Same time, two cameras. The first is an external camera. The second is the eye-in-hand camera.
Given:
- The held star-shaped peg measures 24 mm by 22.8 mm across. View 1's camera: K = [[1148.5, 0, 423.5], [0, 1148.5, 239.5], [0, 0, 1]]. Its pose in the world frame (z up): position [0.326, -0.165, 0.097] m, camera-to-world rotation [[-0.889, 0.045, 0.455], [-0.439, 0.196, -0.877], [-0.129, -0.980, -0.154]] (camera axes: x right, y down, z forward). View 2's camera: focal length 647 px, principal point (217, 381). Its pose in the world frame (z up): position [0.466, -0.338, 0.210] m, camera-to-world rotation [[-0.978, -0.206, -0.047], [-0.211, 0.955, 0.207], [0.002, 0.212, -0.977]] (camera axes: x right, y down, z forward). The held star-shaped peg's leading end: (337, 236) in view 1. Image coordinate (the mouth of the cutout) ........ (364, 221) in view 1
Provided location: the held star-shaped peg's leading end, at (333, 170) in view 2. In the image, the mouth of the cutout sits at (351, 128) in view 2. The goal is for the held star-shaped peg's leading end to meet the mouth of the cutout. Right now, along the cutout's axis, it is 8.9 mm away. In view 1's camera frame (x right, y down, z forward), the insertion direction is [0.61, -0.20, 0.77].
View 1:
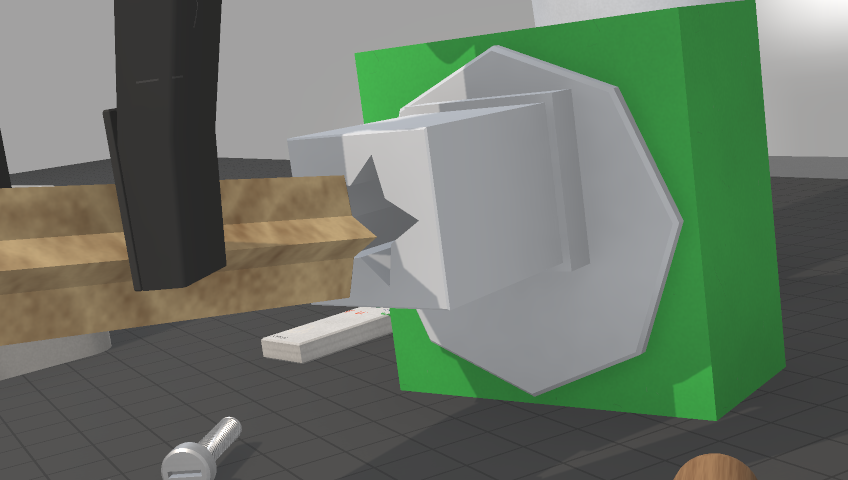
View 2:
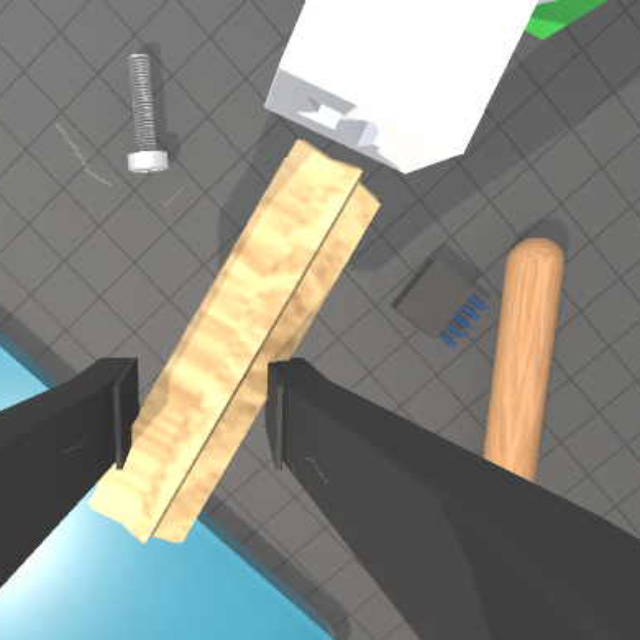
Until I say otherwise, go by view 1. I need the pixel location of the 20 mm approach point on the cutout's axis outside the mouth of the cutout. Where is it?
(296, 241)

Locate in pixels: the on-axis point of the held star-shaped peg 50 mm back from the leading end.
(110, 255)

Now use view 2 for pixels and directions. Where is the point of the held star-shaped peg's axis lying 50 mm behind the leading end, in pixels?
(216, 371)

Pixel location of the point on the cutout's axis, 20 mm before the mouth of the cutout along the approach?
(310, 218)

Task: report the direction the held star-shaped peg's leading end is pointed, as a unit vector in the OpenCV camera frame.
[0.50, -0.86, -0.05]

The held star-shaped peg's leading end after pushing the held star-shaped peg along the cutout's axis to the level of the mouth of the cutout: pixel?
(351, 130)

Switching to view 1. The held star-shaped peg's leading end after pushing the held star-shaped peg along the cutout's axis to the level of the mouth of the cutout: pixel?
(366, 227)

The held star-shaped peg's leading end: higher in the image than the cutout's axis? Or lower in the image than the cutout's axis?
lower

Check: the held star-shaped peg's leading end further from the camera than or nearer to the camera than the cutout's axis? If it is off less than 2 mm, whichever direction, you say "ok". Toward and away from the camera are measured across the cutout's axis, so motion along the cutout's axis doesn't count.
ok

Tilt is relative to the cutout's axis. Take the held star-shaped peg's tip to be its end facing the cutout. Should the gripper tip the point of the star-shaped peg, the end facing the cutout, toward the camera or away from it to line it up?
Away from it

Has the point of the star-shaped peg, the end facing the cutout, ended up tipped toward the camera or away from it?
Toward the camera

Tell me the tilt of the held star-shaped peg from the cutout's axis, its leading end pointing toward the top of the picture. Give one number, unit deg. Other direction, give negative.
-9

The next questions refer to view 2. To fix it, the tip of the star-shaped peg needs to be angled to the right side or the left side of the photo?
It needs to be angled to the left side.

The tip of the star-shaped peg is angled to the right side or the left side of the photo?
It is angled to the right side.

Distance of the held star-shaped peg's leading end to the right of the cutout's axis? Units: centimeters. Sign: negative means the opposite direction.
+0.02
